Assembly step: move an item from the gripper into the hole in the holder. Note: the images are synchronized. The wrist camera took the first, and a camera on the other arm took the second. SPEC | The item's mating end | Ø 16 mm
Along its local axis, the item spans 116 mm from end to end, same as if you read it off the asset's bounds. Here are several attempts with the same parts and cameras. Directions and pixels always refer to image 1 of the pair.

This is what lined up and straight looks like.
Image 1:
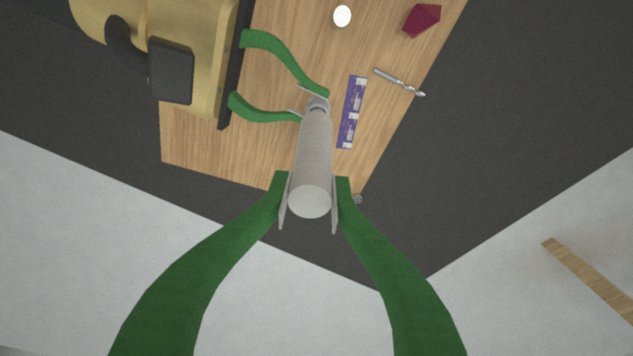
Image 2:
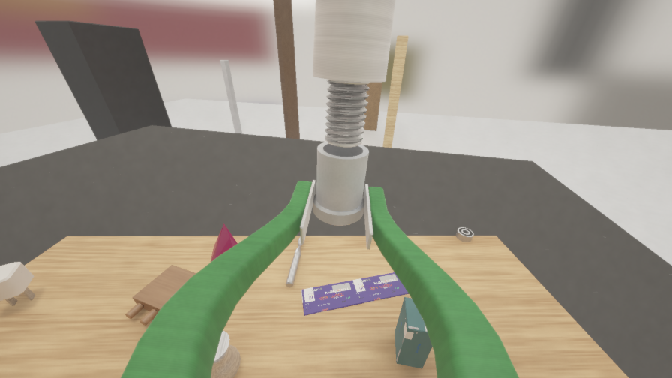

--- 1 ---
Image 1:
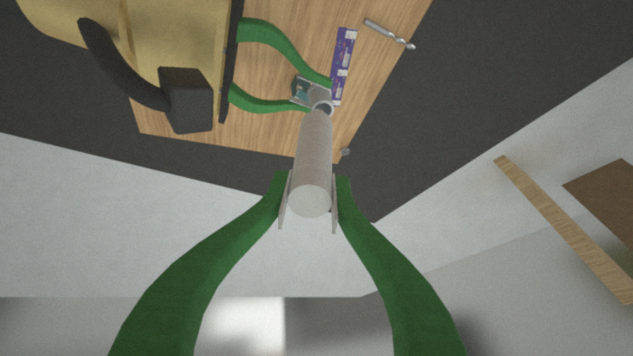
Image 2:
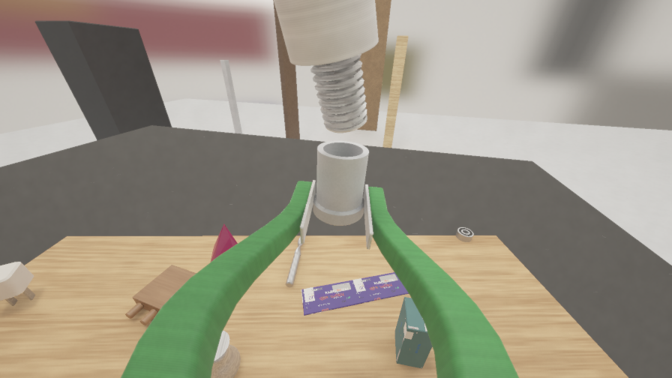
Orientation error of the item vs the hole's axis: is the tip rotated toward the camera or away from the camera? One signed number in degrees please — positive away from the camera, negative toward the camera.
19.7
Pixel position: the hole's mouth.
[322, 110]
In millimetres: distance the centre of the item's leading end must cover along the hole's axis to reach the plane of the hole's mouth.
13.0 mm

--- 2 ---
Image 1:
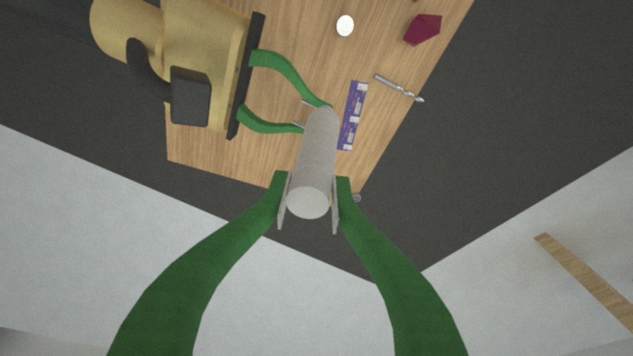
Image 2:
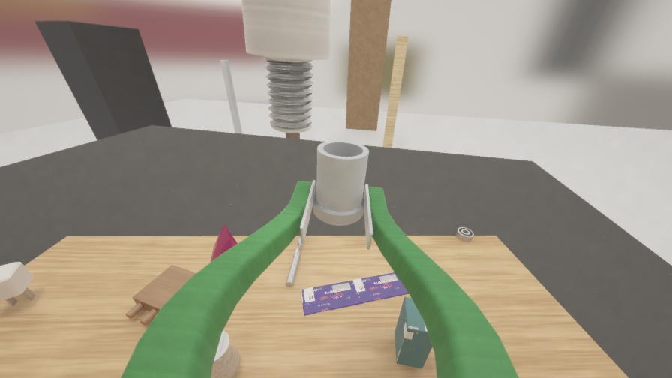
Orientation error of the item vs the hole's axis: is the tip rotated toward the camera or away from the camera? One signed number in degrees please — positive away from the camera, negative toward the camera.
0.5
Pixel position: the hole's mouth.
[320, 131]
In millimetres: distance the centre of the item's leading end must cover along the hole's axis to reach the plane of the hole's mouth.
9.3 mm
